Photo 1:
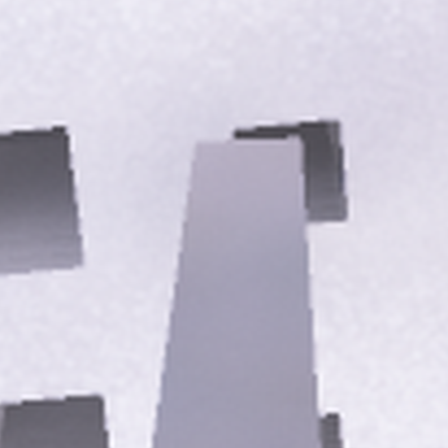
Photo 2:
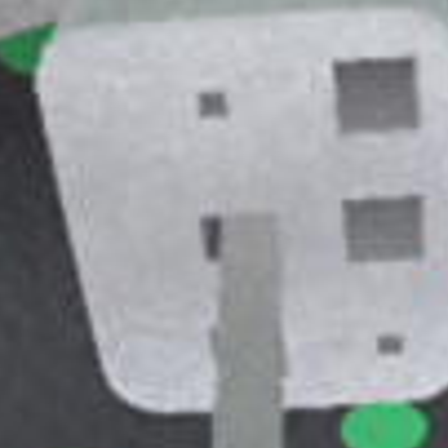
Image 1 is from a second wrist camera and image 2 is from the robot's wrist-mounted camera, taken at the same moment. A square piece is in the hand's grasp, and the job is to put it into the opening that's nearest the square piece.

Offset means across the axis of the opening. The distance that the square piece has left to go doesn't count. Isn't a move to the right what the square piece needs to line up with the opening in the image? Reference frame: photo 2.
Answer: No
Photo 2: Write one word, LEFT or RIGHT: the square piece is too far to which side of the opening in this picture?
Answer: RIGHT
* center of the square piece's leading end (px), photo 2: [251, 235]
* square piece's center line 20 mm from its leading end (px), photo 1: [247, 268]
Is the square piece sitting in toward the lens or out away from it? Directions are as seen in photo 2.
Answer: in
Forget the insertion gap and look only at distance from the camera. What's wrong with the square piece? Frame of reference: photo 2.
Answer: Too close to the camera.
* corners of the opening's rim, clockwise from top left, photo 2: [198, 216], [255, 213], [261, 259], [206, 262]
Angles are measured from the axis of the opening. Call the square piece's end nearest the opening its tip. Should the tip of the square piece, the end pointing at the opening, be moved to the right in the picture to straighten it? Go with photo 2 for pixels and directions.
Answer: Yes
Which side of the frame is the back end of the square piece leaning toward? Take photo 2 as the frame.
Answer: Right
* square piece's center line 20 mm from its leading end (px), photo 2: [250, 332]
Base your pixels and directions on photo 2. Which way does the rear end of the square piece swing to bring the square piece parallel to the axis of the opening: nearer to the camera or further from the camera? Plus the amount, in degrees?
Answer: 3 deg nearer
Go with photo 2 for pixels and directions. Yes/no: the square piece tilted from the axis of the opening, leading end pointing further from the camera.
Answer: no
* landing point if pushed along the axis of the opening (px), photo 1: [249, 188]
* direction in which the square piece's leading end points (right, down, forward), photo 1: [0.04, -0.26, 0.96]
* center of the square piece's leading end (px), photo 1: [250, 190]
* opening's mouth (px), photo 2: [230, 238]
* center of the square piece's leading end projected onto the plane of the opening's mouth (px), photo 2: [252, 233]
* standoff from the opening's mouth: 1 mm
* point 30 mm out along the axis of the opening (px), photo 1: [313, 322]
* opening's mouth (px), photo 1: [290, 175]
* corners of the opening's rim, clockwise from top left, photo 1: [231, 129], [340, 118], [349, 220], [242, 231]
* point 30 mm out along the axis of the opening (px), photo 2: [215, 380]
